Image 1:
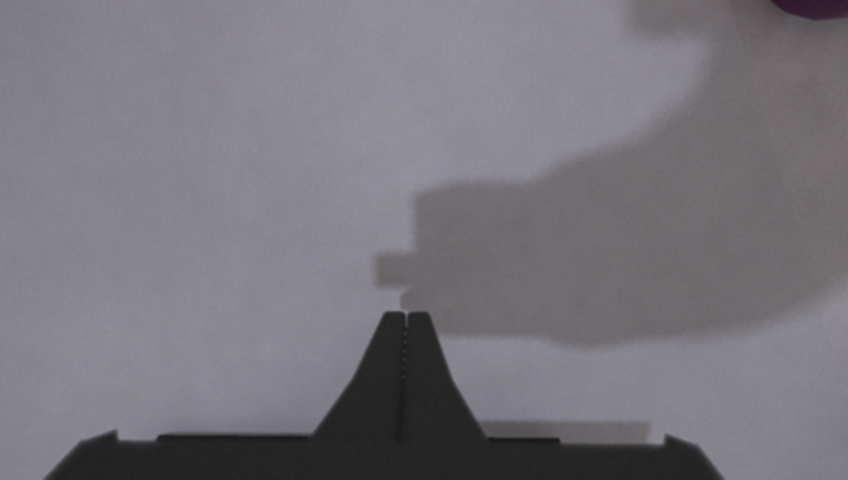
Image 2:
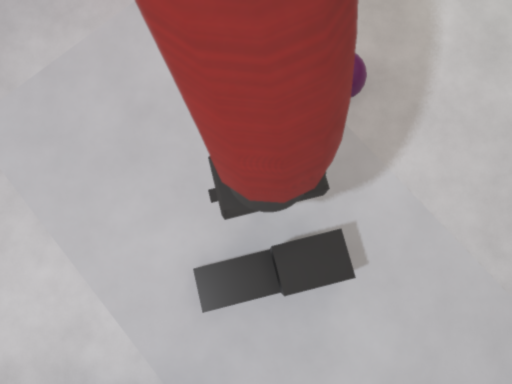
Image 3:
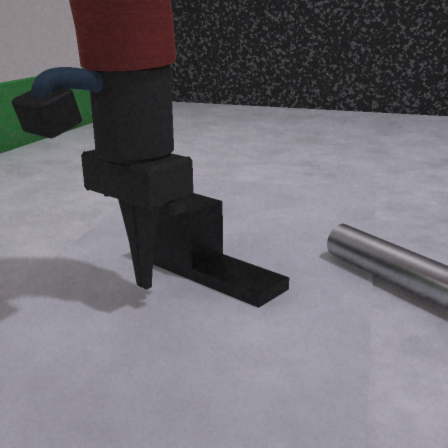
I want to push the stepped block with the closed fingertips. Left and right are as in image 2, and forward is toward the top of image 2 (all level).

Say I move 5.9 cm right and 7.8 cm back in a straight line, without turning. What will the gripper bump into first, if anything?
The stepped block
